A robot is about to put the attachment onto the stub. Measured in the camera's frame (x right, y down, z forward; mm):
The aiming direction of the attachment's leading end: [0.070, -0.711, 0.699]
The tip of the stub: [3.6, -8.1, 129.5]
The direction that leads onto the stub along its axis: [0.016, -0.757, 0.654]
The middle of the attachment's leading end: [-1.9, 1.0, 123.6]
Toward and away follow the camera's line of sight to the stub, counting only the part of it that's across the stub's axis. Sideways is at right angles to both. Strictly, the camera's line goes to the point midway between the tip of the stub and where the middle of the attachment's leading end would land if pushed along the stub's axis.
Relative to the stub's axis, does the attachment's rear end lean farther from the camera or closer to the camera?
closer
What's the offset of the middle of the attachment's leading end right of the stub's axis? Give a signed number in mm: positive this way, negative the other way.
-5.3
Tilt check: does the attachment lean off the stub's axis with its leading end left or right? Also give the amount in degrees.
3° right
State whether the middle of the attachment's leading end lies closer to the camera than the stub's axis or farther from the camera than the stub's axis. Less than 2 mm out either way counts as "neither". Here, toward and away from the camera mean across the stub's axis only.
neither
